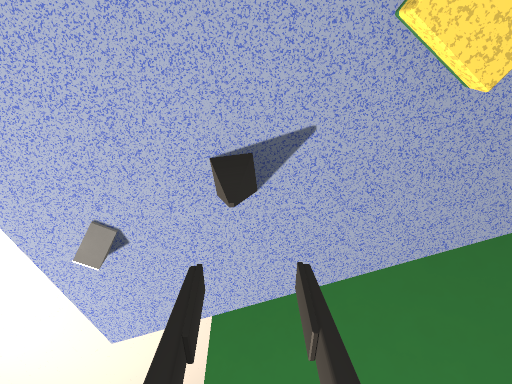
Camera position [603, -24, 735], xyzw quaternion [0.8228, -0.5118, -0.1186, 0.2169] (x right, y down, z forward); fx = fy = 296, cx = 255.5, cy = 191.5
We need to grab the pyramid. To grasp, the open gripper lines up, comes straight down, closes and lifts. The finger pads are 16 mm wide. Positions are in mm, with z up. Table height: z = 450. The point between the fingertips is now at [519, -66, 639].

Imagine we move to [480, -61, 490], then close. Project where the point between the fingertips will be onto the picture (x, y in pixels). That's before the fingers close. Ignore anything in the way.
[225, 185]

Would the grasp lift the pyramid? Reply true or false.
true

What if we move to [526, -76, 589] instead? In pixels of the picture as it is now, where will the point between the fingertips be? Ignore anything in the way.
[269, 209]

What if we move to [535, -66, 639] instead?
[267, 249]

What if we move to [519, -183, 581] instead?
[398, 267]

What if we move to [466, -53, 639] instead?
[178, 339]
